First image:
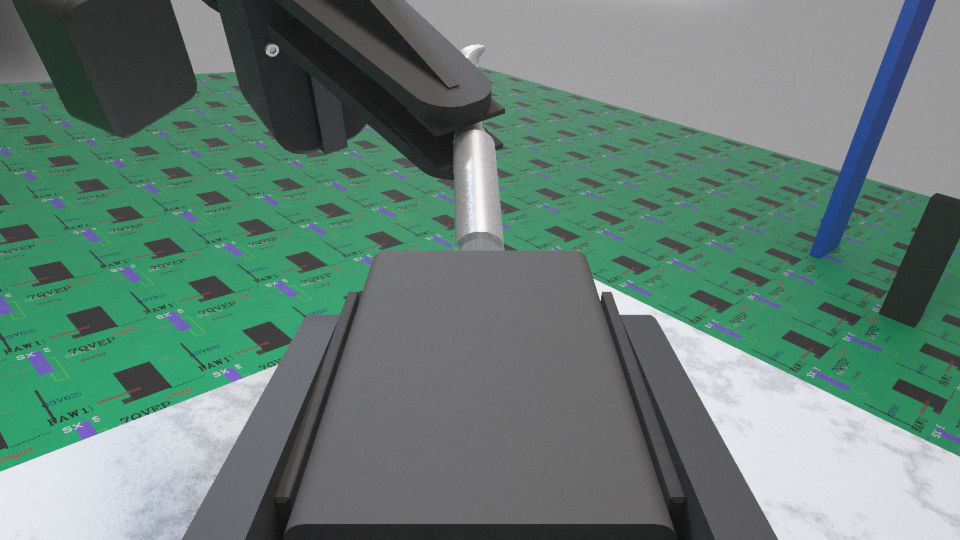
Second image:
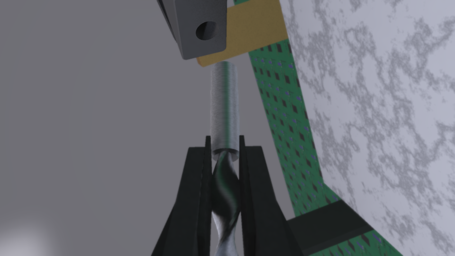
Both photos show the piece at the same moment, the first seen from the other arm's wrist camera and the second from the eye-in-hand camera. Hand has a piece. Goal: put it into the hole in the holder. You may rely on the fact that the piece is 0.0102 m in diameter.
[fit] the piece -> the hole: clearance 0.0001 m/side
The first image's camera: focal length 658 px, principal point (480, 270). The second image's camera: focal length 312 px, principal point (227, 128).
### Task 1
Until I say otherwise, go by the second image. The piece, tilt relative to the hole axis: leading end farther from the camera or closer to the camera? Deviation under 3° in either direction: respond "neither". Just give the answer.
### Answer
farther
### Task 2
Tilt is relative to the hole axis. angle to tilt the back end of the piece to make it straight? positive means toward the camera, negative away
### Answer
-7°
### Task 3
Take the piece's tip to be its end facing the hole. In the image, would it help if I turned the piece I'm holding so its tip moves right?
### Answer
No
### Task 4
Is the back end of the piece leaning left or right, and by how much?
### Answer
Left, 16°
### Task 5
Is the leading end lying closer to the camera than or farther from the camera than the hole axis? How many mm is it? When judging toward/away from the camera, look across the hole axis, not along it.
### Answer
closer, 2 mm
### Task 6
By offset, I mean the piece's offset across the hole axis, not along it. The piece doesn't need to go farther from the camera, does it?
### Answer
Yes, it does.
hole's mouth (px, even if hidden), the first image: (493, 314)
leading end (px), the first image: (479, 253)
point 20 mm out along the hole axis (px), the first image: (491, 262)
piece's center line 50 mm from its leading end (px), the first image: (472, 119)
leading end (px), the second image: (224, 68)
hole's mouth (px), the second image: (207, 31)
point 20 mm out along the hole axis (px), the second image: (221, 65)
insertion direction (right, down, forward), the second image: [-0.32, -0.83, 0.45]
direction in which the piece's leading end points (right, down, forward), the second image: [-0.02, -0.86, 0.52]
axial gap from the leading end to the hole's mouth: 24 mm
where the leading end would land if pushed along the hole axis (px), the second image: (206, 26)
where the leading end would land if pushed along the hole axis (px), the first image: (479, 313)
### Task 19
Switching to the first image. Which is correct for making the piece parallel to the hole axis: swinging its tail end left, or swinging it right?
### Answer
right
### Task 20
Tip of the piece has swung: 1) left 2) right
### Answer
2
